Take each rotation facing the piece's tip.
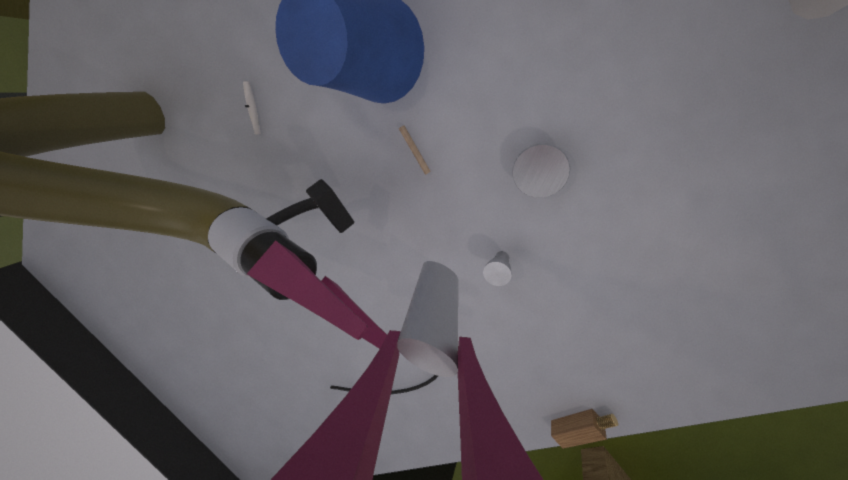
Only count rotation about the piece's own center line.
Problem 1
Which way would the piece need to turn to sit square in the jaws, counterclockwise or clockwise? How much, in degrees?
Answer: Clockwise, 25 degrees

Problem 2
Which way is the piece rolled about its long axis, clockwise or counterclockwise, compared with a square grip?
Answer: Counterclockwise
